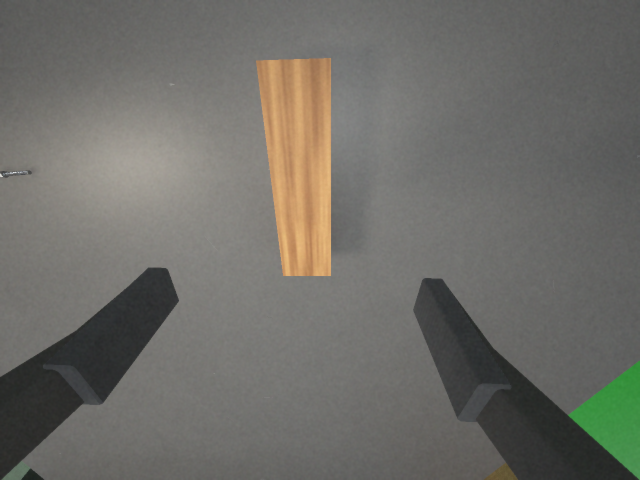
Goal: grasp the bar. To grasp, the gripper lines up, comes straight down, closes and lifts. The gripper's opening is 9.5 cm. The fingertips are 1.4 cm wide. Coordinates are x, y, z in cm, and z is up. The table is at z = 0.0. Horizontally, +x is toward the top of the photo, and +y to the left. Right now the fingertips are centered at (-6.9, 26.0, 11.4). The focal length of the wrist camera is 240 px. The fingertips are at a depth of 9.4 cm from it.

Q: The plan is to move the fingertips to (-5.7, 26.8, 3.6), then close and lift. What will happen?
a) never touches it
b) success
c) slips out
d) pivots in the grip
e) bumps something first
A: a

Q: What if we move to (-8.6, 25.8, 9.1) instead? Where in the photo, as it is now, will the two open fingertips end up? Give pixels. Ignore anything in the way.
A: (214, 280) and (401, 288)

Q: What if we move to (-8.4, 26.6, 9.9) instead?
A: (189, 287) and (388, 295)

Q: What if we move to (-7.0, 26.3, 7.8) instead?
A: (208, 239) and (389, 246)

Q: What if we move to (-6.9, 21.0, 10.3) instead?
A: (305, 270) and (529, 278)

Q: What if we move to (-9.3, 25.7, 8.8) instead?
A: (221, 286) and (399, 293)

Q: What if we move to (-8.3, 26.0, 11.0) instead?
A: (189, 303) and (407, 312)

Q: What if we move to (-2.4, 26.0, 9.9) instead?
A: (159, 158) and (429, 167)
